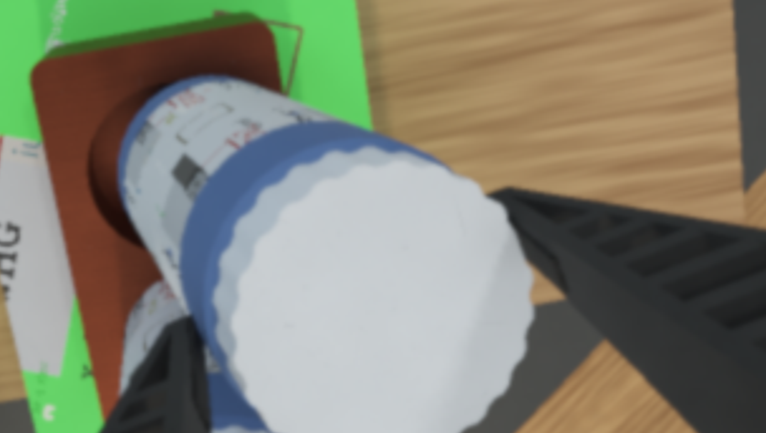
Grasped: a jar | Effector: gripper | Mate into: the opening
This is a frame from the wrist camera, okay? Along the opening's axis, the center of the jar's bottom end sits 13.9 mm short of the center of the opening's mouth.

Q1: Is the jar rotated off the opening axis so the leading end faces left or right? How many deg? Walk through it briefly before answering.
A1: Leading end at (209, 167)
50 mm back along its center line: (255, 207)
If it were straight, that would be at (218, 220)
The difference has a component of 37.5 px right
At about 4.16 px/mm, that's 37.5 / 4.16 = 9.0 mm
Its tail end leans asin(9.0 / 50) = 10° that way, so its leading end points left
Answer: 10 degrees left
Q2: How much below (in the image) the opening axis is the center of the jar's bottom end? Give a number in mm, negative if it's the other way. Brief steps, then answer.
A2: Leading end at (209, 167), opening at (176, 170)
Gap along the axis ≈ 13.9 mm
Pushed straight in, it lands at (206, 156)
Its miss has a component of 14.3 px toward the top of the picture
Scale that way ≈ 3.14 px/mm
Offset = 14.3 / 3.14 = 4.6 mm
Answer: -4.6
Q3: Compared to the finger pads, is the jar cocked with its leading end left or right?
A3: Left
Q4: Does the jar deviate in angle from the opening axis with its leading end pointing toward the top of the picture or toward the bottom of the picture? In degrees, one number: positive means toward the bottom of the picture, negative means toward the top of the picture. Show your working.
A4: Leading end at (209, 167)
50 mm back along its center line: (255, 207)
If it were straight, that would be at (218, 220)
The difference has a component of 11.7 px toward the top of the picture
At about 3.97 px/mm, that's 11.7 / 3.97 = 2.9 mm
Its tail end leans asin(2.9 / 50) = 3° that way, so its leading end points toward the bottom of the picture
Answer: 3
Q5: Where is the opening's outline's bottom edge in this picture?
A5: (176, 255)
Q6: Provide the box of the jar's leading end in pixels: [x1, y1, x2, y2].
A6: [124, 82, 291, 249]
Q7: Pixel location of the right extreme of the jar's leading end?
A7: (291, 164)
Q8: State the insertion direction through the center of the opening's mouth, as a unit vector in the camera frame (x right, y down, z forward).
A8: [0.00, -0.23, 0.97]
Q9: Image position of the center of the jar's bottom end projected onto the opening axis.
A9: (177, 182)
